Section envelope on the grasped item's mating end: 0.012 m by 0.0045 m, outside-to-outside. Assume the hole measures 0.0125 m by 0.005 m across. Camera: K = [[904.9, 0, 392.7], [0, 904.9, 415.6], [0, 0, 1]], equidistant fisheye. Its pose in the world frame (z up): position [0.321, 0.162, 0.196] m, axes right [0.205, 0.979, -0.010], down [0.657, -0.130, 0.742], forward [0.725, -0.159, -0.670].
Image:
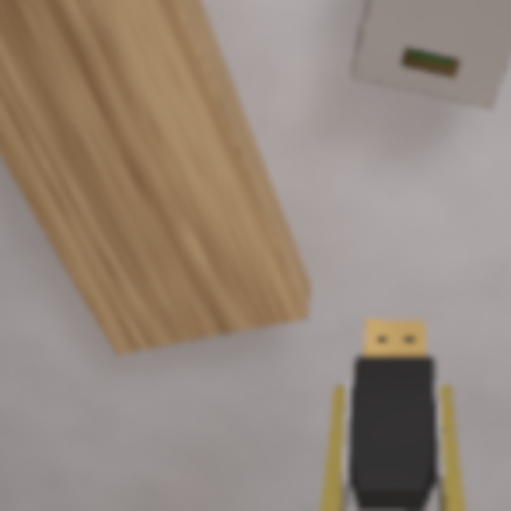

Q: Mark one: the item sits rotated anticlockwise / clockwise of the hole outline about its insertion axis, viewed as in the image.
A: anticlockwise
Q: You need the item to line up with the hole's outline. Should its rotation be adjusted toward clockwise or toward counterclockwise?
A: It should be adjusted toward clockwise.
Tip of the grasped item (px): (396, 326)
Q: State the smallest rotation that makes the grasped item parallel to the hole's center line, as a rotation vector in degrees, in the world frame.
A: [-1, -2, 0]
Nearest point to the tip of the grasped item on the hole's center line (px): (436, 167)
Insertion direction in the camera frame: [0.01, -0.74, 0.67]
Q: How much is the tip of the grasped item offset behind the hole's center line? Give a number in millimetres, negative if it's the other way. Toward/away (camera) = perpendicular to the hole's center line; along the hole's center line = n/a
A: 37.6
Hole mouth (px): (430, 62)
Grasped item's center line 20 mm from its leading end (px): (394, 402)
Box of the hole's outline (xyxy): [399, 46, 461, 79]
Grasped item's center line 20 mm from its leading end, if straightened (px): (395, 398)
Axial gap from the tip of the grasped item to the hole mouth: 43.0 mm
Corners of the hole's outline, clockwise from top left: (404, 46), (461, 59), (455, 79), (399, 66)
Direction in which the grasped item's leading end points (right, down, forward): [0.02, -0.77, 0.63]
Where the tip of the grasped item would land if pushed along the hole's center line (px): (397, 205)
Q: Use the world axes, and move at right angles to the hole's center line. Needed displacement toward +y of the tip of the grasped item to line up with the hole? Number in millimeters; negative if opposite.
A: 14.5
